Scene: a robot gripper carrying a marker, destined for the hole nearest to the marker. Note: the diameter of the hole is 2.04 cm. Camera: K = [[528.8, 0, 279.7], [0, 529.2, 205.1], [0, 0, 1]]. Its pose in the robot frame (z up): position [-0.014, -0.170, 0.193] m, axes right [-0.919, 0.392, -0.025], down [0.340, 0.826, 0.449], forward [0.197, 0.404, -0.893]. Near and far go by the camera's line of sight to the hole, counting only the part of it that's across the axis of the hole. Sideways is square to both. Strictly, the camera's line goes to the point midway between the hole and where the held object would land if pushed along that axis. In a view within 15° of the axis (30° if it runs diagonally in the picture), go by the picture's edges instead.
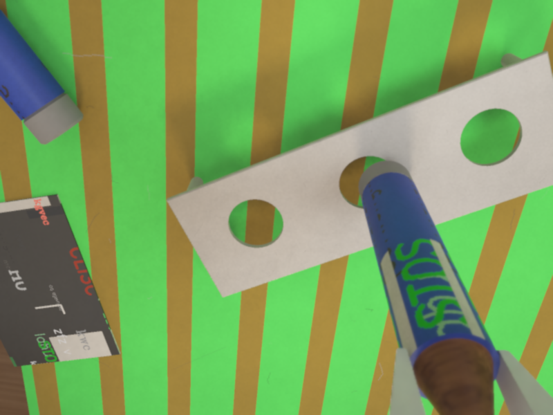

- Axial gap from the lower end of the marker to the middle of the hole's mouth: 1.6 mm

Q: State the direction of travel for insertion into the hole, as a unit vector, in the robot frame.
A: [0.00, 0.00, -1.00]
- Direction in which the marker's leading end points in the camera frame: [0.03, -0.45, 0.89]

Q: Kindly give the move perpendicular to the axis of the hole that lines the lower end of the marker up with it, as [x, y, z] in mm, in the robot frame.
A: [5.3, -1.9, 0.0]
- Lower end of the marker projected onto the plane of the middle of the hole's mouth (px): x=384, y=182

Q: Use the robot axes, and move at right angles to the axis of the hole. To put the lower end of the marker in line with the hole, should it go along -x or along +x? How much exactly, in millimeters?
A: 5.3 mm +x

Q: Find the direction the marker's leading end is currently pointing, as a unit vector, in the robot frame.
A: [0.00, 0.00, -1.00]
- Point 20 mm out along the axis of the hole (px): x=375, y=208
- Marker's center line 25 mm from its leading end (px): x=397, y=217
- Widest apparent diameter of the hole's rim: 59 px
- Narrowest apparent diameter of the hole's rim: 52 px

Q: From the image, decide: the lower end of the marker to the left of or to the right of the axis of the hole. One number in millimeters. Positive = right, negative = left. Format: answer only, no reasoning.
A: 5.4

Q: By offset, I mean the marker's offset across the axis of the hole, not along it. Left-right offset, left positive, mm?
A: -5.4 mm
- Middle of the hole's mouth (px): x=368, y=183
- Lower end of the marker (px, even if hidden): x=384, y=184
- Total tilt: 0.0°
